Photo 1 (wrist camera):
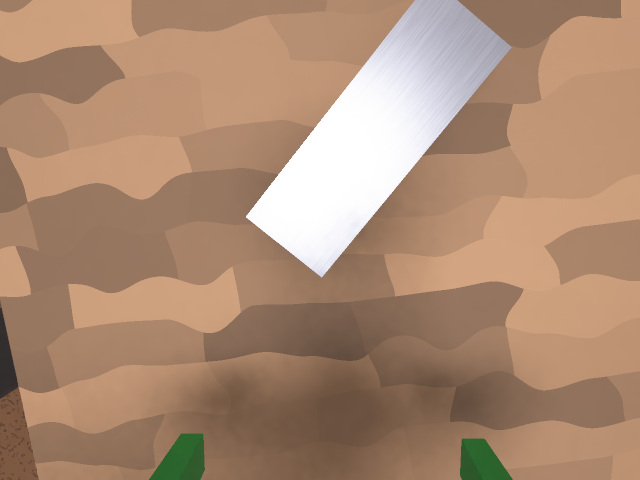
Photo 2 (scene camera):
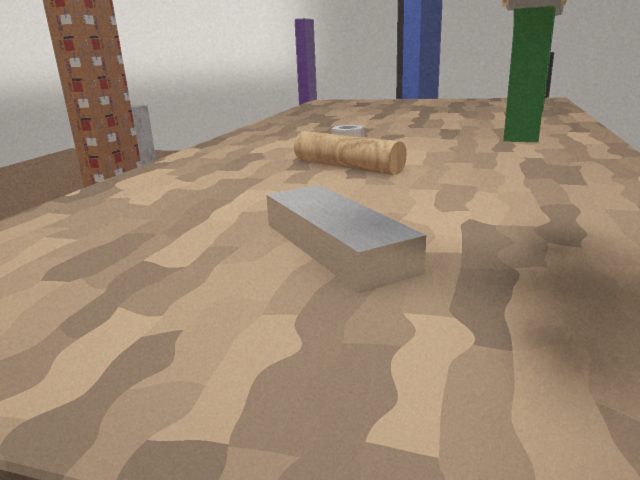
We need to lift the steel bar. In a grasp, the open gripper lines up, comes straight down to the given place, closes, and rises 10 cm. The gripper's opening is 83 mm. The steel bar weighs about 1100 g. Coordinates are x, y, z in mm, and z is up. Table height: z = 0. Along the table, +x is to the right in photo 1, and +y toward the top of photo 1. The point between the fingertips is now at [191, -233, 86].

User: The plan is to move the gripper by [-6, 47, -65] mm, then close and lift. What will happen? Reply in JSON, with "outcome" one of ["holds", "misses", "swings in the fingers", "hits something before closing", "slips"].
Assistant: {"outcome": "slips"}
